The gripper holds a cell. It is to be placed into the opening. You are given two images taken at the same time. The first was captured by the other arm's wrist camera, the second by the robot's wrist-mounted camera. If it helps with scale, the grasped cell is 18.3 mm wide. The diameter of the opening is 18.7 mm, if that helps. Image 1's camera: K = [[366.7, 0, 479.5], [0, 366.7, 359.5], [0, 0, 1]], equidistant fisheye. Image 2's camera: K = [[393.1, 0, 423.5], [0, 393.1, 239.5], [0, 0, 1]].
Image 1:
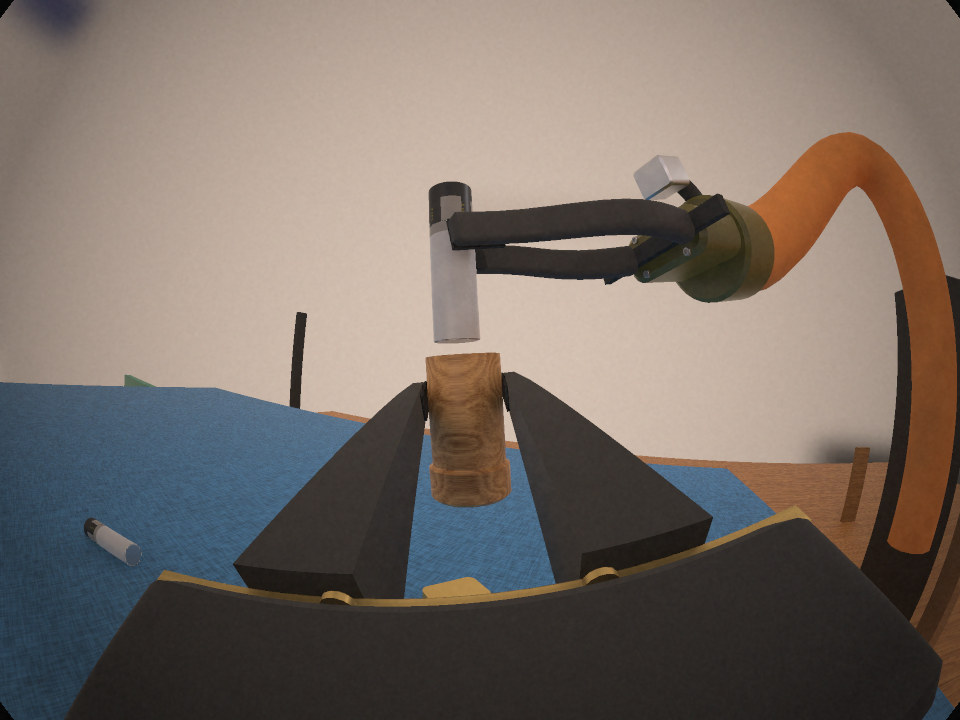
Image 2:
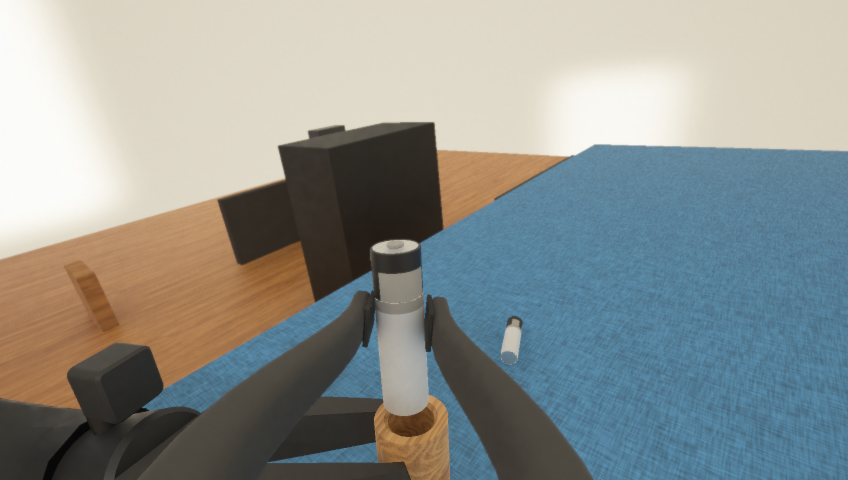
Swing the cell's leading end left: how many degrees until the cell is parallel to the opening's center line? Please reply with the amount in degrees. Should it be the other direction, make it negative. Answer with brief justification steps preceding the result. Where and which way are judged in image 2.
Leading end at (406, 400)
50 mm back along its center line: (398, 285)
If it were straight, that would be at (398, 285)
The difference has a component of 0.0 px right
At about 2.73 px/mm, that's 0.0 / 2.73 = 0.0 mm
Its back end leans asin(0.0 / 50) = 0° that way
Answer: 0

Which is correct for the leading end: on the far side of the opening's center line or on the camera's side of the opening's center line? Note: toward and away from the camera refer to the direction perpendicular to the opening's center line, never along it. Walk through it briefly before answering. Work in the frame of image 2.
Image 2: leading end at (406, 400), opening at (411, 416)
Image 1: leading end at (457, 341), opening at (462, 355)
Let g be the gap along the axis, d the offset away from image 2's camera, and s the offset to the right in image 2
s ≈ -1.5 mm
In image 2 it looks 5.9 mm out along the axis: 0.77 g + 0.64 d = 5.9
In image 1 it looks -1.9 mm across the axis (right is positive): -0.94 d - 0.35 s = -1.9
Solving: g = 5.5 mm, d = 2.6 mm
Answer: far side

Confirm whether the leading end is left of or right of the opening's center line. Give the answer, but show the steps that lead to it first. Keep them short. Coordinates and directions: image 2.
Leading end at (406, 400), opening at (411, 416)
Gap along the axis ≈ 5.5 mm
Pushed straight in, it lands at (407, 412)
Its miss has a component of 3.7 px left
Scale that way ≈ 2.49 px/mm
Offset = 3.7 / 2.49 = 1.5 mm
Answer: left

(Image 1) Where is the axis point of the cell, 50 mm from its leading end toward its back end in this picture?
(451, 222)

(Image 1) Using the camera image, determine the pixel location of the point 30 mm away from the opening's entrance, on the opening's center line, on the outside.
(458, 281)

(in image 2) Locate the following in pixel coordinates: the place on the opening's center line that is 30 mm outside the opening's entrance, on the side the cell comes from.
(406, 350)

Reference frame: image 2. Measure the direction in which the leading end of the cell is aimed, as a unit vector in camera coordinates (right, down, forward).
[0.05, 0.96, 0.27]

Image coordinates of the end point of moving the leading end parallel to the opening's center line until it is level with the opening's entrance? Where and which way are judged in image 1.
(457, 355)
